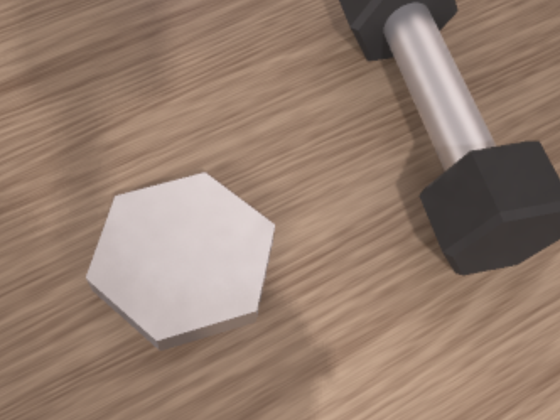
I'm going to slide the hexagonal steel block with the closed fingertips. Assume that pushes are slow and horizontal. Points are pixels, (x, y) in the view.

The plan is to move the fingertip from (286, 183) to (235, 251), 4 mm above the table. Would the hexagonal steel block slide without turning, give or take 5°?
No
